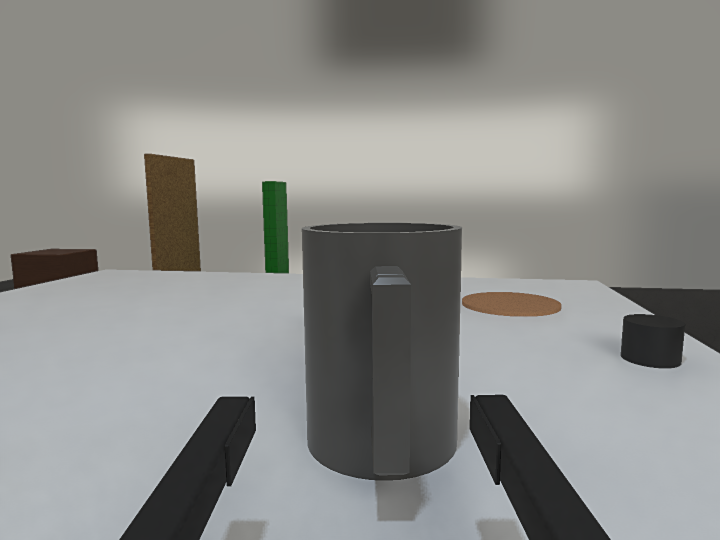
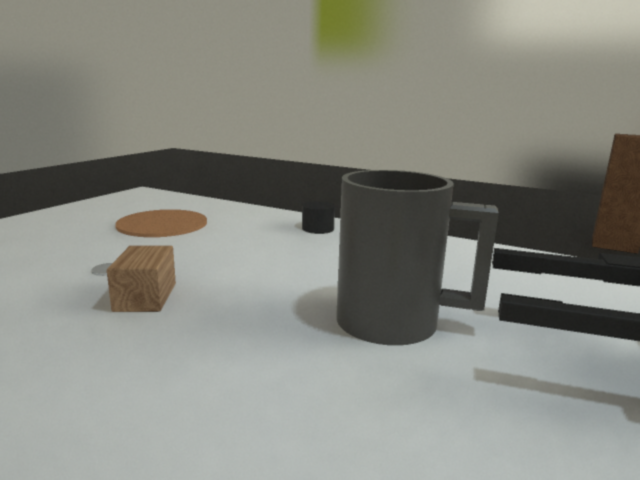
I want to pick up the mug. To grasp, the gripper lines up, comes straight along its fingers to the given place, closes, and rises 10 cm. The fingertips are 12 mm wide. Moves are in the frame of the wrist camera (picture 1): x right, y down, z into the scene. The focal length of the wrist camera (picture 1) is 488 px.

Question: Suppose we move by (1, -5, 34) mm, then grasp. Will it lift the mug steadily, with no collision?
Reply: Yes

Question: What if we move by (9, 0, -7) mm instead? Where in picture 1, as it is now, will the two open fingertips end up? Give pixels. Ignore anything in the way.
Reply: (278, 420) and (503, 418)

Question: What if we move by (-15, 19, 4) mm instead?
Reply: (212, 467) and (420, 465)

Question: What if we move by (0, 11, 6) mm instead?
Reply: (259, 441) and (465, 440)

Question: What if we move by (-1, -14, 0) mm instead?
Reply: (251, 370) and (466, 368)

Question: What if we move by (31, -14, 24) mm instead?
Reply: (353, 355) and (538, 354)

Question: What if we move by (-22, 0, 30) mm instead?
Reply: (213, 390) and (392, 389)
